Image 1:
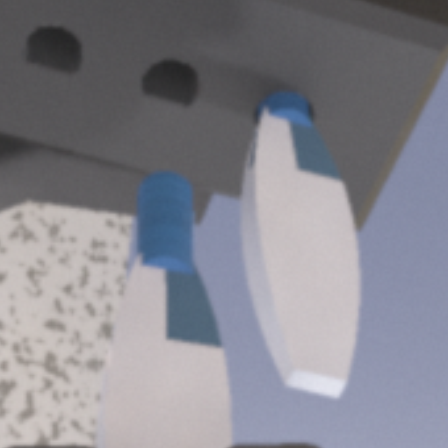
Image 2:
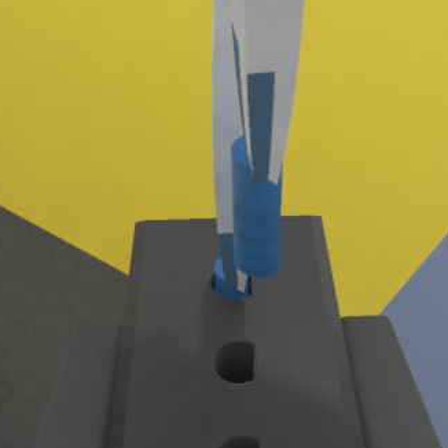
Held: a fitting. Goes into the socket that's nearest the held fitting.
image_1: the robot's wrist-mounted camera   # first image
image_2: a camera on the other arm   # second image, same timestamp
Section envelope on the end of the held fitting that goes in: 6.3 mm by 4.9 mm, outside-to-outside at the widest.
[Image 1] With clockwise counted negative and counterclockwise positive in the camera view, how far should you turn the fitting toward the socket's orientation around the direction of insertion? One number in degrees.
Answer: -5°
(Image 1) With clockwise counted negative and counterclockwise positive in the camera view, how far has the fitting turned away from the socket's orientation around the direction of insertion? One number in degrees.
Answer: +5°
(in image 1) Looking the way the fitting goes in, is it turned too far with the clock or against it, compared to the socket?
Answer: Against it
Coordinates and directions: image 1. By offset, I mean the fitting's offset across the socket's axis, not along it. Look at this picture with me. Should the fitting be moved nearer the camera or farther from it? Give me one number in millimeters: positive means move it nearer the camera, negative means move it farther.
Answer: +3 mm
